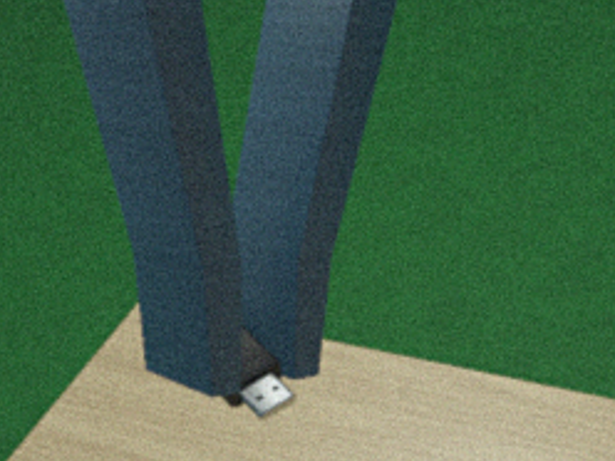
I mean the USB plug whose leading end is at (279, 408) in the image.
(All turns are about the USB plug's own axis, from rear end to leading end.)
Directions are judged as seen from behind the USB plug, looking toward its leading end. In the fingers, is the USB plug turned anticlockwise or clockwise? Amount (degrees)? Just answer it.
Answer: 24 degrees clockwise
